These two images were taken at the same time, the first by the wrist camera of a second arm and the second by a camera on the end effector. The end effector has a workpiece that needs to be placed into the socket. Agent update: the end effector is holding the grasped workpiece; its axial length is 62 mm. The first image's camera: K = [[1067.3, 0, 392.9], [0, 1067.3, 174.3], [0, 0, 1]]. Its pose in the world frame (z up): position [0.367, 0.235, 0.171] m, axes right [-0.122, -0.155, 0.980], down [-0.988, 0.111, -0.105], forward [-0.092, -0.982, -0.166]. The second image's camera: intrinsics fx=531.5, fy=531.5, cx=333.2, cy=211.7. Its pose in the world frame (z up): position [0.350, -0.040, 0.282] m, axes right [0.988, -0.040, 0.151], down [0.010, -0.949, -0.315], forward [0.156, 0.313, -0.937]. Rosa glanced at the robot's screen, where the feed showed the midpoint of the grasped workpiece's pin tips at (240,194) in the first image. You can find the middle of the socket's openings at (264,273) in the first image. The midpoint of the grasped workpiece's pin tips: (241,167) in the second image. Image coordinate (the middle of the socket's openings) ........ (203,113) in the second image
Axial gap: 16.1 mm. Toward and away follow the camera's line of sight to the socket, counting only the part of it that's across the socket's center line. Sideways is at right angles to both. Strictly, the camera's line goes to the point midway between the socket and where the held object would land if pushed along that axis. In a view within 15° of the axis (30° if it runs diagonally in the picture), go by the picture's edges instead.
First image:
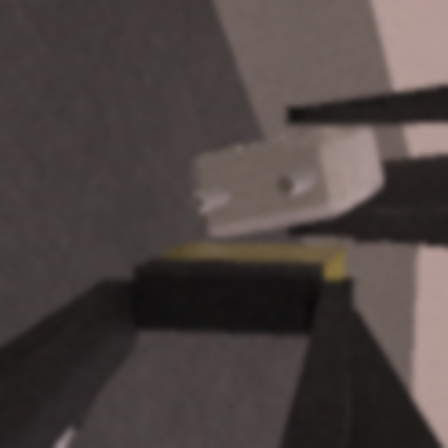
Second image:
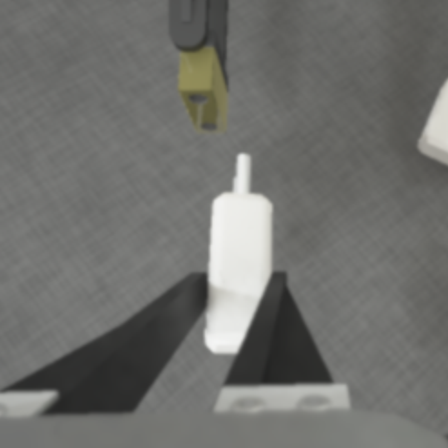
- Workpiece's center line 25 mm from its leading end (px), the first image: (276,181)
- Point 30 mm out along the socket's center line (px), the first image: (305,246)
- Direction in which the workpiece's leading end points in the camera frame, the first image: [-0.17, 0.10, -0.98]
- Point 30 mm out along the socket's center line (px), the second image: (198,195)
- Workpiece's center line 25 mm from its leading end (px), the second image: (239,235)
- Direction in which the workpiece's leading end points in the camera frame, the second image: [-0.02, -0.94, 0.33]
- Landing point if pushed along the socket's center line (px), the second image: (243,126)
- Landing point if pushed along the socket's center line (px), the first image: (213,204)

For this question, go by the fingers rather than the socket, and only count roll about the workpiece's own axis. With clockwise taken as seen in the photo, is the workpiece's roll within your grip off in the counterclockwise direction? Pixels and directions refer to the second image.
No

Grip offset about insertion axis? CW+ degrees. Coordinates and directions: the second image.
+11.6°

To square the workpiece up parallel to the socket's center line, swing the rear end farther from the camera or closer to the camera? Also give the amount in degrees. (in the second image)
0.0 deg

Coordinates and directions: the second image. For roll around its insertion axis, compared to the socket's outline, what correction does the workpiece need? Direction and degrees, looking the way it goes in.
Counterclockwise 11.6°

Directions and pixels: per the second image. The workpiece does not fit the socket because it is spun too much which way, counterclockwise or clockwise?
clockwise

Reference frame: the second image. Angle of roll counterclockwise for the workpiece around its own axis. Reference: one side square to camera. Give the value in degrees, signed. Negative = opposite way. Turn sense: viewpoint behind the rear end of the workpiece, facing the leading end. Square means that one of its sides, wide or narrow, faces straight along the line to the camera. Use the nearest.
-3.5

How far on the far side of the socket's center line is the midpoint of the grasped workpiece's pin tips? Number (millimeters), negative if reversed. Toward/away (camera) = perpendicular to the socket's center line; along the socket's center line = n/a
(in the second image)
7.0

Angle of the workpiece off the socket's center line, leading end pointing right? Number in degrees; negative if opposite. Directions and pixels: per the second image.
0.0

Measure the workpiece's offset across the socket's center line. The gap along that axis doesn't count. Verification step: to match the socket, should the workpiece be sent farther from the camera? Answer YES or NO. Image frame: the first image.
NO
